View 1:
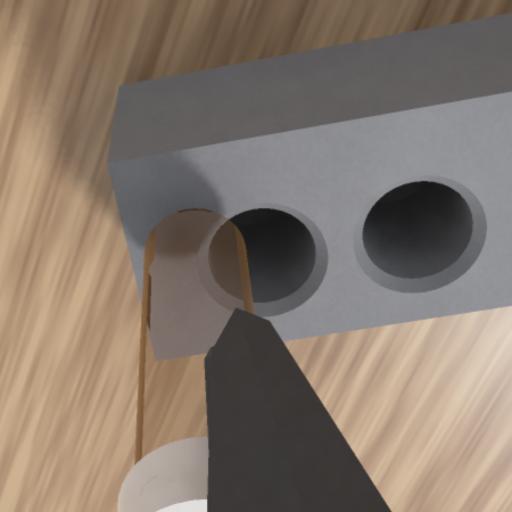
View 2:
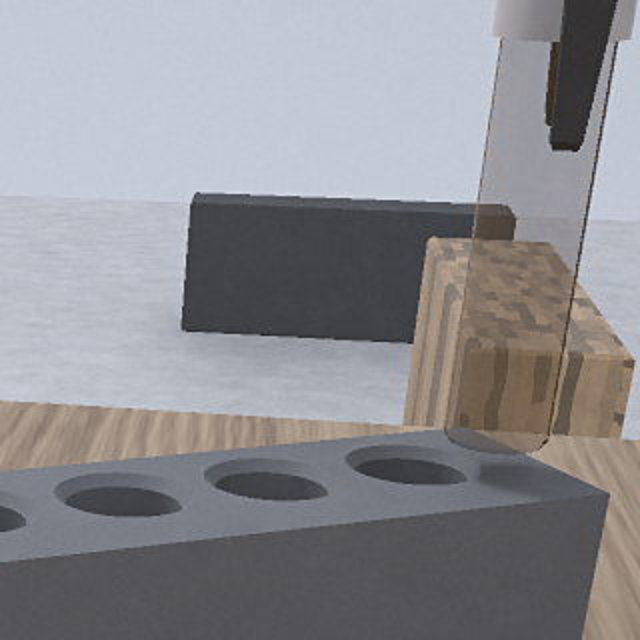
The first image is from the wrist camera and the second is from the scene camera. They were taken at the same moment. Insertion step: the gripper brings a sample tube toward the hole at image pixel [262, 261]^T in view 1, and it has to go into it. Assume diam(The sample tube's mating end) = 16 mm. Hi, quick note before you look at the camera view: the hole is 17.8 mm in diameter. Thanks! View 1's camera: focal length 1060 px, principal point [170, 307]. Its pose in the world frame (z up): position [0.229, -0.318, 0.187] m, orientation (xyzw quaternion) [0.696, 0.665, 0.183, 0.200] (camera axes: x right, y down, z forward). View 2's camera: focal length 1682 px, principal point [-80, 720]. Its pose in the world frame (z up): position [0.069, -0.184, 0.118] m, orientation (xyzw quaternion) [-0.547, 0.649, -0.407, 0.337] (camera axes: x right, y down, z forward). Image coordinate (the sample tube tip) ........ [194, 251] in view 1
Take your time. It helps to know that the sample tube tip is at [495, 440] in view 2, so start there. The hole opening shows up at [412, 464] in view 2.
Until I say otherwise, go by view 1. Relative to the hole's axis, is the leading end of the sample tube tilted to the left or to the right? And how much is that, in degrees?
1° left
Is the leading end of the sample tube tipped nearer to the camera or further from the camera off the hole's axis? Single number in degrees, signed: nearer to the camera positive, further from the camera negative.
-1
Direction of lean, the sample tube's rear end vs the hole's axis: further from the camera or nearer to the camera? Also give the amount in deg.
1° nearer
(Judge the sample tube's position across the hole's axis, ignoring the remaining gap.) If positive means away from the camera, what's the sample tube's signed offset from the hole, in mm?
-6 mm
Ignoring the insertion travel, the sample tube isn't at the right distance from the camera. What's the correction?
Move it farther from the camera.
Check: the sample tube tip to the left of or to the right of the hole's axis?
left
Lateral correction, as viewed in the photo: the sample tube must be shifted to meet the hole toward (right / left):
Right
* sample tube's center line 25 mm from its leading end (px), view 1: [198, 336]
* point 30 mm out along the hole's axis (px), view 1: [276, 366]
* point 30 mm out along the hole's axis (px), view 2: [439, 276]
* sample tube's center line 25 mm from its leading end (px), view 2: [520, 281]
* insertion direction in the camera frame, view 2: [-0.01, 0.90, 0.44]
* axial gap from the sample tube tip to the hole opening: 0.005 m
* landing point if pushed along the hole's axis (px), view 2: [490, 471]
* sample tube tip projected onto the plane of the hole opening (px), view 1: [194, 236]
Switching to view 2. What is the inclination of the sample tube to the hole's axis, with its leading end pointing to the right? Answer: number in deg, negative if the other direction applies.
0
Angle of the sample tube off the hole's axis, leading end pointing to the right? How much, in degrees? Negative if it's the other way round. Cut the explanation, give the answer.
0
